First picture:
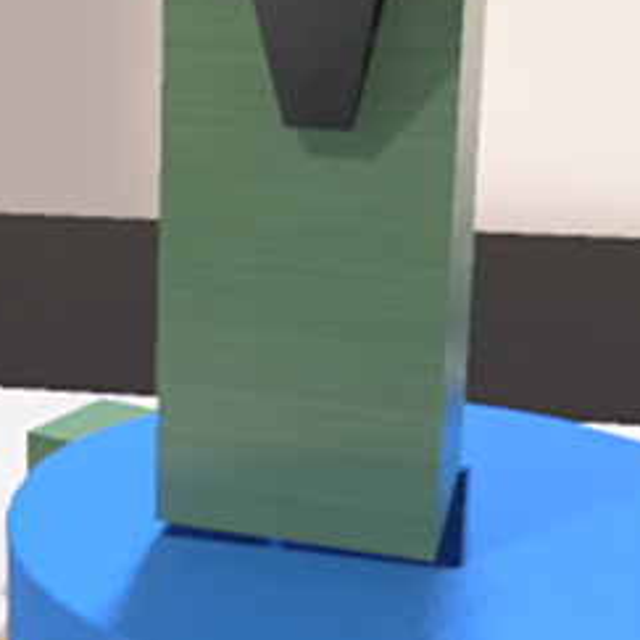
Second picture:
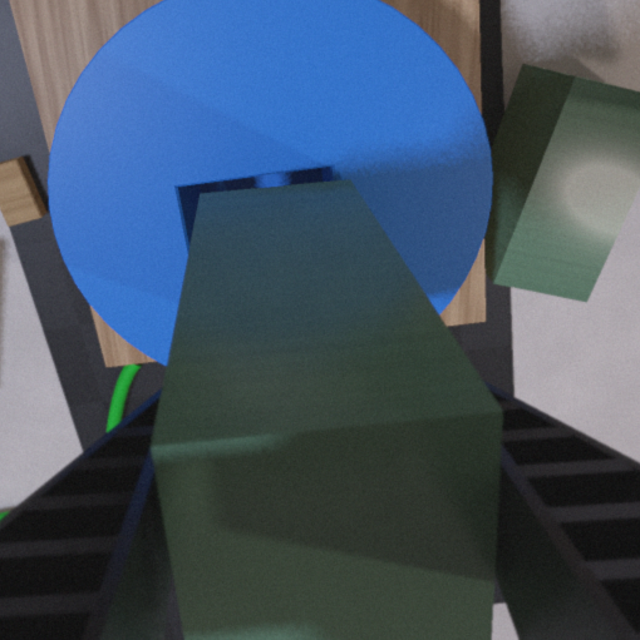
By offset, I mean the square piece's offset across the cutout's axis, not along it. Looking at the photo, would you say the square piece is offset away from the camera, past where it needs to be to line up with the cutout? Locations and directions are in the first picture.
No
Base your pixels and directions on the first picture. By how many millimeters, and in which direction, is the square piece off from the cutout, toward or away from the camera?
4 mm toward the camera
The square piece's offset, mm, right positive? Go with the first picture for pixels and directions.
-2 mm
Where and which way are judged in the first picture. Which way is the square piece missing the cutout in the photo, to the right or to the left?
It's missing it to the left.
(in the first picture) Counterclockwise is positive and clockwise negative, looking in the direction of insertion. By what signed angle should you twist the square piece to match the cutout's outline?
+3.1°
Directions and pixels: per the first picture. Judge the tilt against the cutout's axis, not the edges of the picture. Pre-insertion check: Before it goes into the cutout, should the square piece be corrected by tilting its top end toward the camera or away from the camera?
Its top end should be tilted 2.3° away from the camera.
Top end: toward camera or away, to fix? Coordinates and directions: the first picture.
away
